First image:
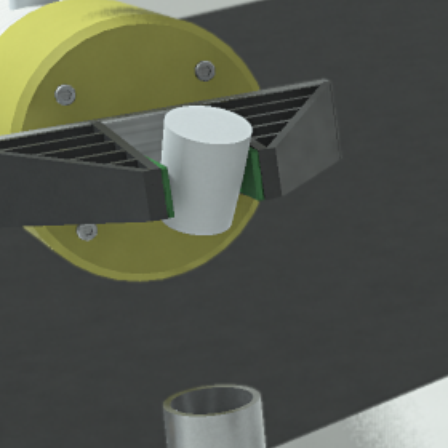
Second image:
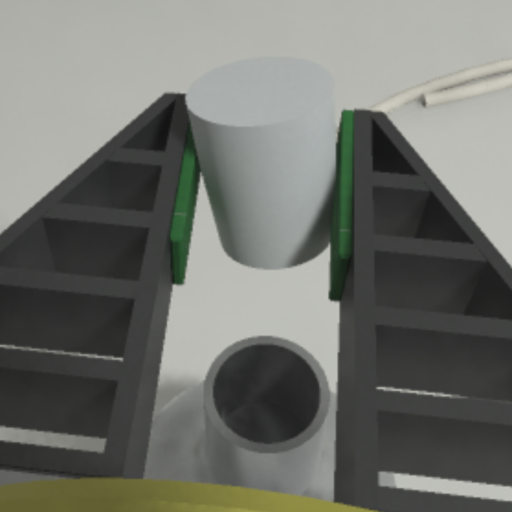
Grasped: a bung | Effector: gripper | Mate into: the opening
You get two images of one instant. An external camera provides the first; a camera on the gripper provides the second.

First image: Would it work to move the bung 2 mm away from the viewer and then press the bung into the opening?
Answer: Not yet. Tilt the bung's upper end 12° to the left and 13° away from the viewer, pivoting on its leading end. Then make that move, and guide it straight in.
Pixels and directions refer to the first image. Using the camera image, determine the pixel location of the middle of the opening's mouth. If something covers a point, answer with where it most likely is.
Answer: [211, 400]
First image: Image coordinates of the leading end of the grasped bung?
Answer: [195, 218]
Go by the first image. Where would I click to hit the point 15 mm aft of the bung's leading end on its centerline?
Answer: [203, 157]
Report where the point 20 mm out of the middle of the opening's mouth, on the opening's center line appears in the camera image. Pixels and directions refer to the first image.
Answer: [203, 316]
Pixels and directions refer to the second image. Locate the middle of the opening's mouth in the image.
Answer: [266, 391]
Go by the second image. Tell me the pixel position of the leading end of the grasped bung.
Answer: [276, 233]
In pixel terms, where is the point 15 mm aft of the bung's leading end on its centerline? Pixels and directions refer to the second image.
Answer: [265, 142]
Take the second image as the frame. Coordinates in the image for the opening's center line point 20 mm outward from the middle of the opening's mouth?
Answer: [270, 332]
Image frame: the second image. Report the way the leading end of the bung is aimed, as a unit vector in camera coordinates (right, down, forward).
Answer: [0.13, 0.86, 0.49]
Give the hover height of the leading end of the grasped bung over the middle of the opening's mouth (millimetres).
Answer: 43
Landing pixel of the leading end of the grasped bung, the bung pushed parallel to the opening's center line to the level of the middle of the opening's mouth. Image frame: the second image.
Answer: [267, 380]
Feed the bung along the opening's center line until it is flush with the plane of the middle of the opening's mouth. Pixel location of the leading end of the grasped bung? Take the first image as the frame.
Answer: [214, 402]
